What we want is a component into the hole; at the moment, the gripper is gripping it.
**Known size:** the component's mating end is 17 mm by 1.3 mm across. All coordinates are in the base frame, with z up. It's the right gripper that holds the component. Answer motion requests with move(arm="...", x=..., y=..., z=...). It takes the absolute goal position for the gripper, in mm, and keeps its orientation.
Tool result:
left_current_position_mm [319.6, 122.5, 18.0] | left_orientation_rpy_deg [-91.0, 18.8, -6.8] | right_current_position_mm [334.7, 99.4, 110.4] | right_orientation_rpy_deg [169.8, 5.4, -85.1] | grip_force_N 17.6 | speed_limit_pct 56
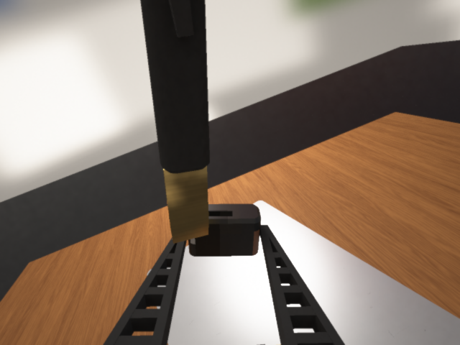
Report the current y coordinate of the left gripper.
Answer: 122.5
